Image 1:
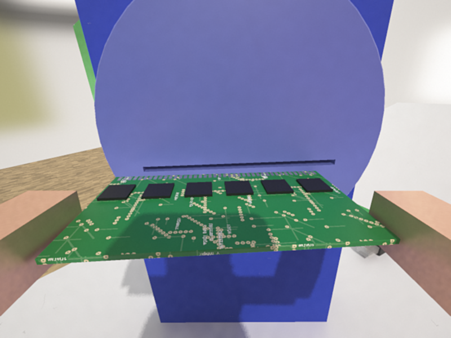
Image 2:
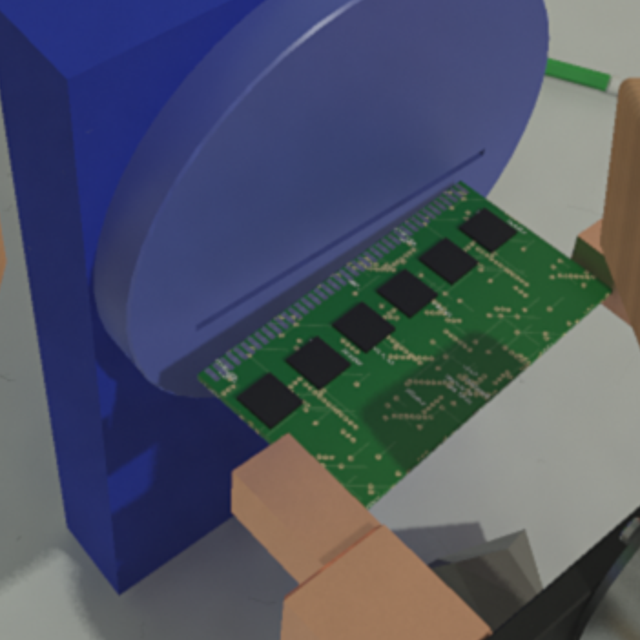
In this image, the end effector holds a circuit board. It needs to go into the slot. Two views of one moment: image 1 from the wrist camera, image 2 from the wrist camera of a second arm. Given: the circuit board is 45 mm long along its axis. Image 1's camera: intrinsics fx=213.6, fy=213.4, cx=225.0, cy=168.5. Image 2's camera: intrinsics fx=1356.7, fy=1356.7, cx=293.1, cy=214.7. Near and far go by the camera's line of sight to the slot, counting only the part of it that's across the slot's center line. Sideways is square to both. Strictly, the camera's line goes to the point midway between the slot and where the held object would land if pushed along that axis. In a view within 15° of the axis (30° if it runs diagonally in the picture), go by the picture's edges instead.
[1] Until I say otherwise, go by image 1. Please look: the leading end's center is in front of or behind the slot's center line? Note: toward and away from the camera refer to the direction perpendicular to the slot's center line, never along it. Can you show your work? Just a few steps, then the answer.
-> Image 1: leading end at [219, 175], slot at [237, 165]
Image 2: leading end at [337, 272], slot at [348, 235]
Let g be the gap along the axis, d the offset away from image 1's camera, and s the offset to the right in image 1
s ≈ -7.7 mm
In image 1 it looks 3.5 mm out along the axis: 0.38 g + 0.92 d + 0.1 s = 3.5
In image 2 it looks 4.0 mm out along the axis: 0.9 g + 0.36 d + 0.25 s = 4.0
Solving: g = 5.7 mm, d = 2.3 mm
Answer: behind
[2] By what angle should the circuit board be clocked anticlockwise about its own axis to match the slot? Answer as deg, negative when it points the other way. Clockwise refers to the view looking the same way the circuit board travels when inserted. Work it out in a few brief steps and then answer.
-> Across its leading end, its midline runs from [121, 178] to [310, 172]
Matched to the slot, that would run from [122, 182] to [311, 168]
So it's rolled about 3° clockwise
Answer: 3
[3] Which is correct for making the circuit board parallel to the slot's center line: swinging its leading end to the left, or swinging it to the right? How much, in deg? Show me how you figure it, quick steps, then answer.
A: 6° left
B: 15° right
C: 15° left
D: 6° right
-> Leading end at [219, 175]
30 mm back along its center line: [224, 215]
If it were straight, that would be at [213, 217]
The difference has a component of 10.3 px to the right
At about 3.39 px/mm, that's 10.3 / 3.39 = 3.0 mm
Its rear end leans asin(3.0 / 30) = 6° that way, so its leading end points to the left
Answer: D
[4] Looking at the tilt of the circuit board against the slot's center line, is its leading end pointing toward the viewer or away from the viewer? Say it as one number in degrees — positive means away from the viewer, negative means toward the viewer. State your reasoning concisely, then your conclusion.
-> Leading end at [219, 175]
30 mm back along its center line: [224, 215]
If it were straight, that would be at [213, 217]
The difference has a component of 2.4 px toward the viewer
At about 2.82 px/mm, that's 2.4 / 2.82 = 0.9 mm
Its rear end leans asin(0.9 / 30) = 2° that way, so its leading end points away from the viewer
Answer: 2
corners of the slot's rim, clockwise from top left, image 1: [145, 166], [332, 159], [331, 164], [146, 171]
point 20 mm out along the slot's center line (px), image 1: [238, 186]
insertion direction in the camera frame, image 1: [0.03, -0.39, 0.92]
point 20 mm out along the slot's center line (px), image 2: [408, 292]
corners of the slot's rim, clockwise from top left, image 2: [200, 322], [481, 150], [479, 157], [200, 329]
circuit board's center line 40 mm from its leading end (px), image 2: [477, 382]
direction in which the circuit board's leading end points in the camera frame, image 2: [-0.71, -0.55, 0.44]
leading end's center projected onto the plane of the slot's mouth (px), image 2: [321, 256]
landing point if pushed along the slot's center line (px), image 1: [219, 169]
